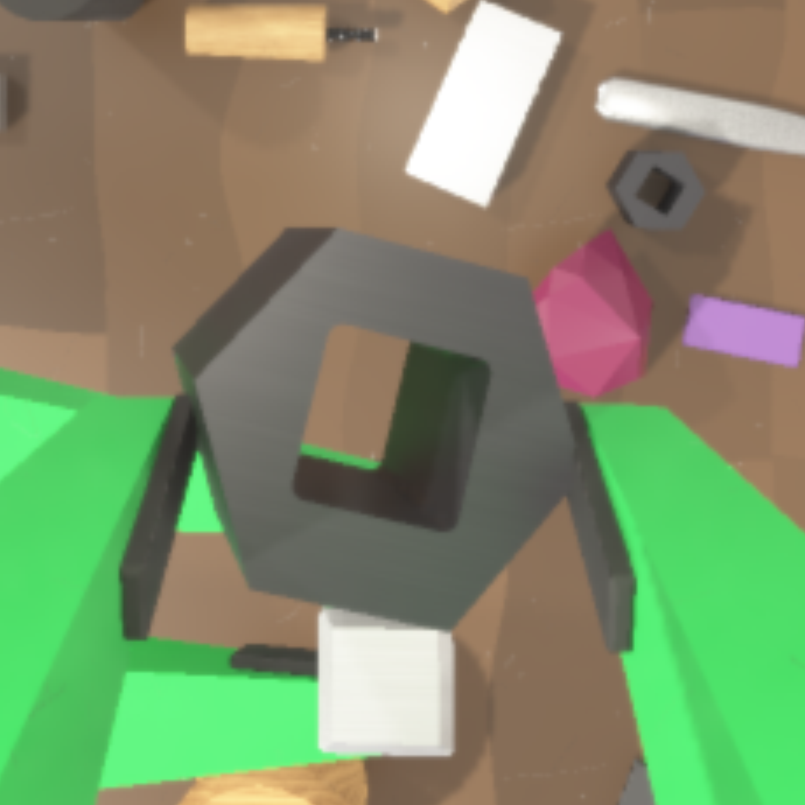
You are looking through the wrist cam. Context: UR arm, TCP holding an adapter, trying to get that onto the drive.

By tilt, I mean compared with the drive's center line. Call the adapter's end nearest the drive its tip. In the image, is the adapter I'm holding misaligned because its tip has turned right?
No
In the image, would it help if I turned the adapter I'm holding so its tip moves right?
Yes
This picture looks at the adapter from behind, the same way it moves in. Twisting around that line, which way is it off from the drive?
Clockwise.
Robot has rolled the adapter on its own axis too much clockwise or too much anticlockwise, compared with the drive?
clockwise
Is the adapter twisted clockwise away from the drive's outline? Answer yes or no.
Yes
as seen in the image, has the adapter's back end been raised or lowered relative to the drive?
it's been lowered.
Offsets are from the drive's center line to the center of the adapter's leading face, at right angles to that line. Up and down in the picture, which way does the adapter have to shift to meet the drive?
Down
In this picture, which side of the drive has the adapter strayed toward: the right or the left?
It has strayed toward the left.
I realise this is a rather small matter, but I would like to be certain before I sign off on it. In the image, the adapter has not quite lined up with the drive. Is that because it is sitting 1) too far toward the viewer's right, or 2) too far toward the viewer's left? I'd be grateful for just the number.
2
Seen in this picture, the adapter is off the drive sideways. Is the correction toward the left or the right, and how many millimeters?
Toward the right, 4.8 mm
